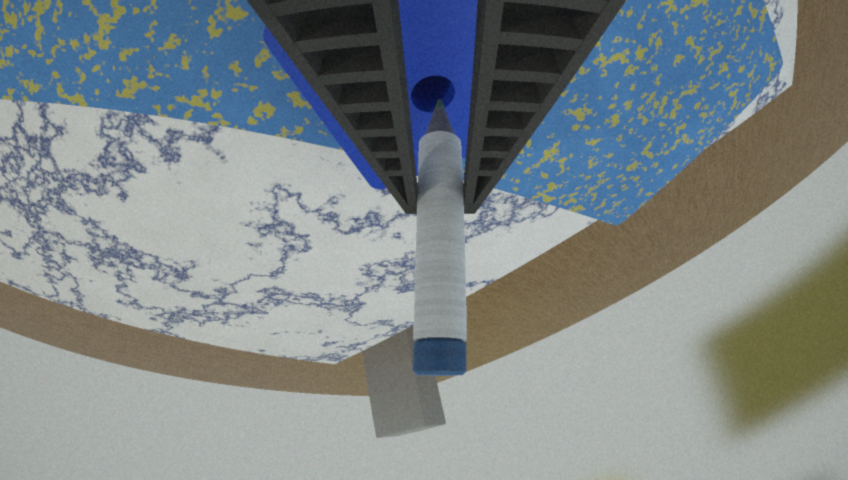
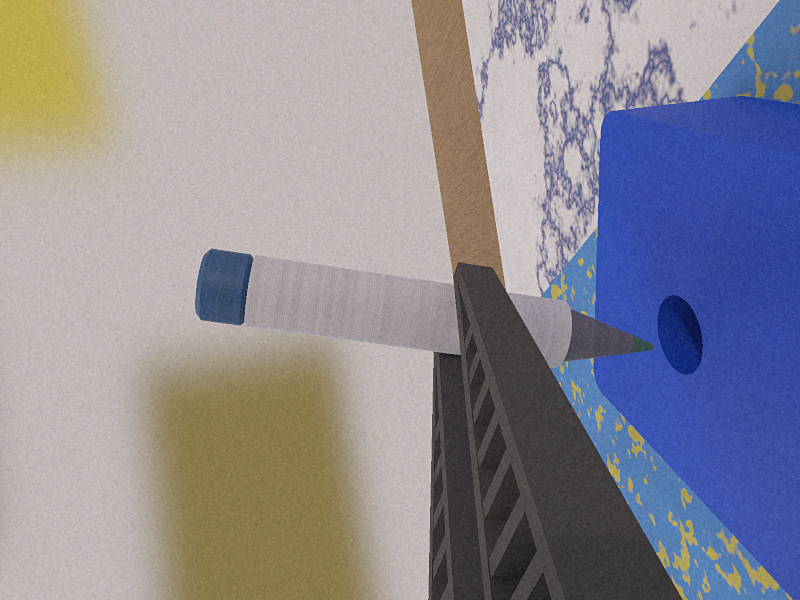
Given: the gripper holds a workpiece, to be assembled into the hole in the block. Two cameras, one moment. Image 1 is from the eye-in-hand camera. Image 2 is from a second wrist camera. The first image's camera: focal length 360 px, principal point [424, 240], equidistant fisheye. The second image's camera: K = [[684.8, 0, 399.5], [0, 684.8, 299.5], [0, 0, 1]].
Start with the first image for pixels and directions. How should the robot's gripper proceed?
Tilt the workpiece's tail end 15° to the right and 7° nearer to the camera, pivoting on its leading end. Shift the workpiece 1 mm to the left. Then push it straight in.

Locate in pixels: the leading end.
[439, 100]

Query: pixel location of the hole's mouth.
[433, 94]

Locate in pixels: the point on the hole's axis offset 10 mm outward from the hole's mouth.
[439, 108]

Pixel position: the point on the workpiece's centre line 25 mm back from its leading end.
[440, 153]

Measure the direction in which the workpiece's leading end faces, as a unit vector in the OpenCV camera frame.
[0.02, -0.92, 0.39]

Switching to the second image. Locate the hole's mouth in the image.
[678, 334]

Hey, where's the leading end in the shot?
[651, 347]

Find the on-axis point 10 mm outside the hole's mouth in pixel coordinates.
[635, 342]

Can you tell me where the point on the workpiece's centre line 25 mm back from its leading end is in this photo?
[540, 331]

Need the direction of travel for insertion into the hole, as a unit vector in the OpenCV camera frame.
[0.98, -0.15, 0.14]

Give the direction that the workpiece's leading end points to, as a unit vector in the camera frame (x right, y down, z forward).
[0.98, 0.14, 0.14]

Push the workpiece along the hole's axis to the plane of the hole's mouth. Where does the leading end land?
[680, 342]

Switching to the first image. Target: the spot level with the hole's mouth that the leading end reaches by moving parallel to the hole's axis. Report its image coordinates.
[435, 91]
